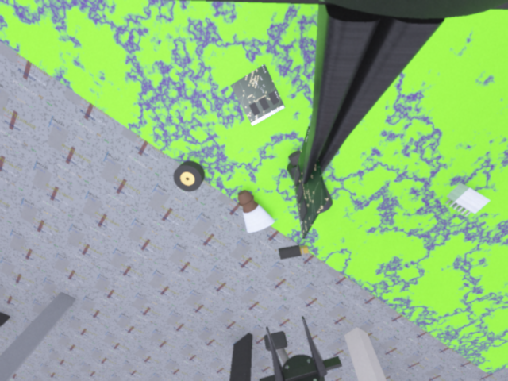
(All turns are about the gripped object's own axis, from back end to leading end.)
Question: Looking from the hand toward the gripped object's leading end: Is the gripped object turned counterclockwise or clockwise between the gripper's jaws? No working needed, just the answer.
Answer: counterclockwise

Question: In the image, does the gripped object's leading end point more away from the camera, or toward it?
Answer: away

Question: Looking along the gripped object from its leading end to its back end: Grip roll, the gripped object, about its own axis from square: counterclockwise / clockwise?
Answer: clockwise
